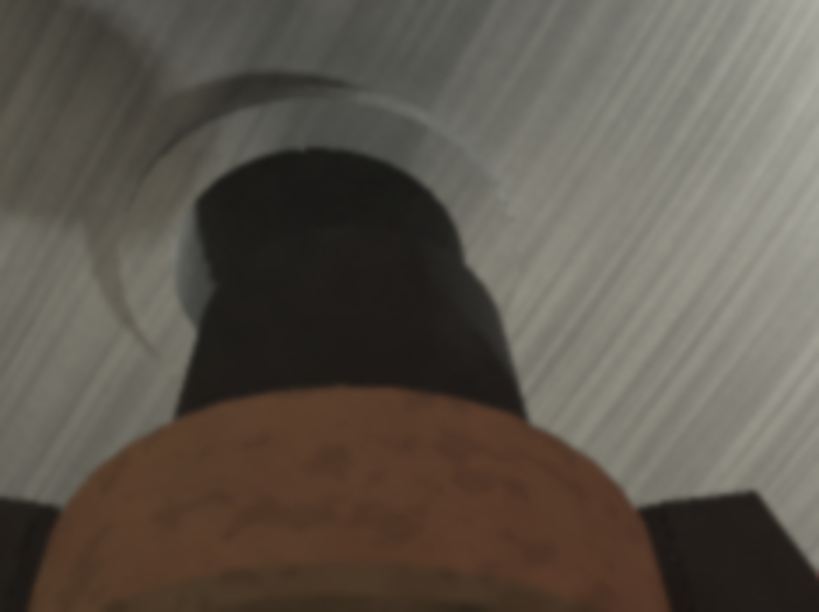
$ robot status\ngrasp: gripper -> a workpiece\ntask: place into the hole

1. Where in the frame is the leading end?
[351, 351]
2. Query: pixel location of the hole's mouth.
[318, 273]
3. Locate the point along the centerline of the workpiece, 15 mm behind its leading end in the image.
[350, 483]
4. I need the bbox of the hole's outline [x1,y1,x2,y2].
[172, 147, 464, 385]
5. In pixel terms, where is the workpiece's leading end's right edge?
[504, 350]
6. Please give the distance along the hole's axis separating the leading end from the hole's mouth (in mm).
16
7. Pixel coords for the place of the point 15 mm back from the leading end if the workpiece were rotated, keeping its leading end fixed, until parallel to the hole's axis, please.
[351, 483]
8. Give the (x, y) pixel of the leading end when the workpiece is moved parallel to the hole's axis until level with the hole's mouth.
[351, 240]
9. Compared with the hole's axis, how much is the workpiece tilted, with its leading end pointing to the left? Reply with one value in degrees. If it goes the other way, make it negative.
0
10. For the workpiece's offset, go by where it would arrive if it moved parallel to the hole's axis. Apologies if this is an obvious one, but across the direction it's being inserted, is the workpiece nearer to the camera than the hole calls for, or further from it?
nearer
